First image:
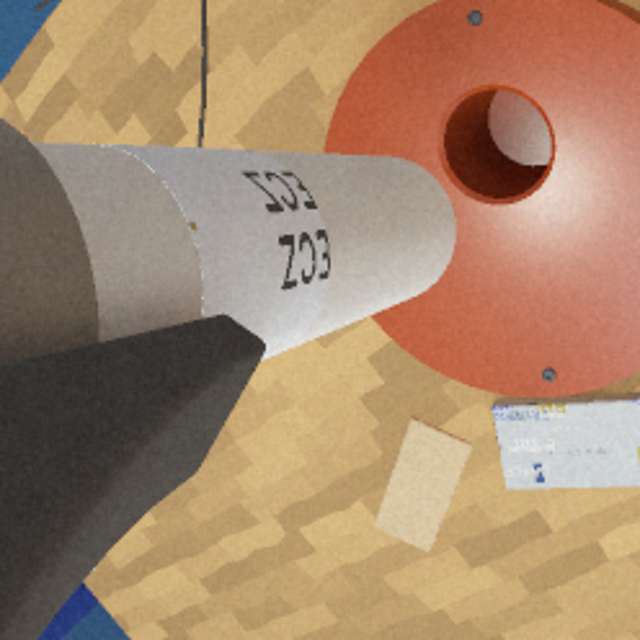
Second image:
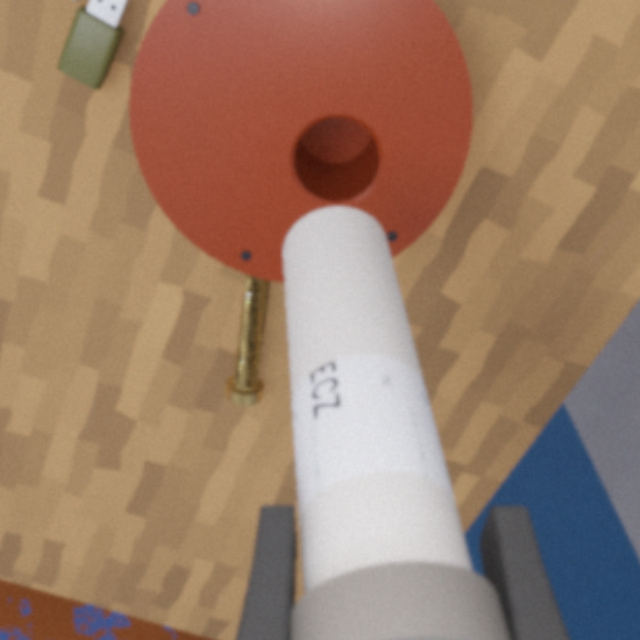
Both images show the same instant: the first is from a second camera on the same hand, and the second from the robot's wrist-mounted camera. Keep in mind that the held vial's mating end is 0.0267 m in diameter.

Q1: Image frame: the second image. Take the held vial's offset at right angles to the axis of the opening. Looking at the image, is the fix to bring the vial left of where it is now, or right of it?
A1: The fix is to bring it right.
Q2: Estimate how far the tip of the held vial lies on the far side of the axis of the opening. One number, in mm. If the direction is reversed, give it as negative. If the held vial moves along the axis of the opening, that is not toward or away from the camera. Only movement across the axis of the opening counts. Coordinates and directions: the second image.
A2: -1.5
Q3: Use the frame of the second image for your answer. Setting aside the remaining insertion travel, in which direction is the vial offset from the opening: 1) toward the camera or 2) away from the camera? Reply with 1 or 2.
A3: 1
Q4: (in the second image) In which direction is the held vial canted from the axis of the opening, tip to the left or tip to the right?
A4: left
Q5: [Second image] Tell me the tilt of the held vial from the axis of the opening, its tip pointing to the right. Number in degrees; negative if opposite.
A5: -4
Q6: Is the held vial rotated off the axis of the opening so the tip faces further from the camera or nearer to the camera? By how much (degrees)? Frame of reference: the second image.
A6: nearer, 11 degrees
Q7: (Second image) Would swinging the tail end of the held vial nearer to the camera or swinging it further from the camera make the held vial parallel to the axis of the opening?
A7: nearer
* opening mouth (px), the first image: (495, 145)
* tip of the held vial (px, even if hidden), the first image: (388, 228)
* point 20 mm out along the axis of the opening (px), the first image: (474, 159)
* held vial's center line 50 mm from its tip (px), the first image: (249, 253)
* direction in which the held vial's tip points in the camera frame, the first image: [0.33, -0.04, 0.94]
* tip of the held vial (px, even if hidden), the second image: (335, 249)
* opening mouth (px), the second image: (336, 162)
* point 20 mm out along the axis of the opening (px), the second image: (337, 180)
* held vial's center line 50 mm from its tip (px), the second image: (357, 390)
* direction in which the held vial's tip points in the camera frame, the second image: [-0.06, -0.65, 0.75]
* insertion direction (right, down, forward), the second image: [0.02, -0.51, 0.86]
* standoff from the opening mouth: 78.7 mm
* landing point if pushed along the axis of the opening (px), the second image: (332, 158)
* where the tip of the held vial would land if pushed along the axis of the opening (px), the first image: (497, 152)
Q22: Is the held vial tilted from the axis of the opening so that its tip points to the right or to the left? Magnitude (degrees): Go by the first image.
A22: left, 1 degree
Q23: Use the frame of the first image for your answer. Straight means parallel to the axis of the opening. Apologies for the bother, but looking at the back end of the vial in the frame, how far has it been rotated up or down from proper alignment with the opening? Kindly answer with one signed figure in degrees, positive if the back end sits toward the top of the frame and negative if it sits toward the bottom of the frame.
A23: +12°
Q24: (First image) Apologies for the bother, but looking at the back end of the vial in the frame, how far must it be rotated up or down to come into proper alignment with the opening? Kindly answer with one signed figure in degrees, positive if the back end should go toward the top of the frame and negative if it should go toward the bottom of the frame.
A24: -12°
